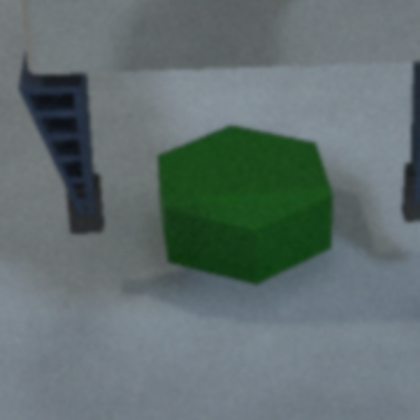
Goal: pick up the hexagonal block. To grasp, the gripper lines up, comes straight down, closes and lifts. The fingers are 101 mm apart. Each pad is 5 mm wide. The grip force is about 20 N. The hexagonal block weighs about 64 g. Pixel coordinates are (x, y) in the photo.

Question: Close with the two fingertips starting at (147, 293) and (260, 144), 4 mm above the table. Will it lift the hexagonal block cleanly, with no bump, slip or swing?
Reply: Yes.
